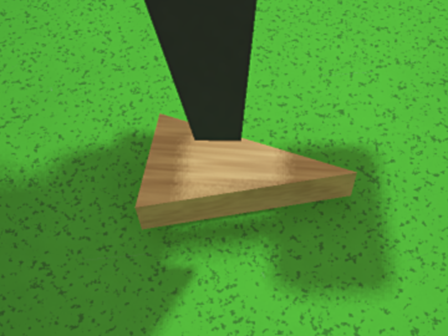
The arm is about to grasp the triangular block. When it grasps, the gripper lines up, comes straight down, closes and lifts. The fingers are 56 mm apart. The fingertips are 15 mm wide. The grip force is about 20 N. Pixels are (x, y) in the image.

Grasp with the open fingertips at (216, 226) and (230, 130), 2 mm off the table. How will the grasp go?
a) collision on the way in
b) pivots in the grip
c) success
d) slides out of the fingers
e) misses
c
